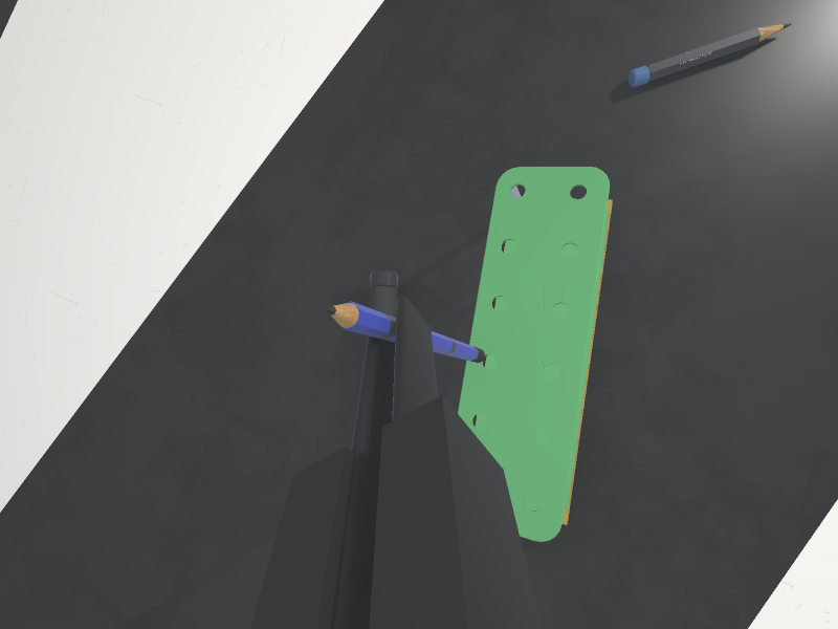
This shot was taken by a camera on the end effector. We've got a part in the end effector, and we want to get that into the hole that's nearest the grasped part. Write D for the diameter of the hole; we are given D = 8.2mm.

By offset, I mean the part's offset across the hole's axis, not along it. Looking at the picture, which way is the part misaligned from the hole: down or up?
Up

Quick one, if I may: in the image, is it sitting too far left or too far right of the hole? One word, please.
left
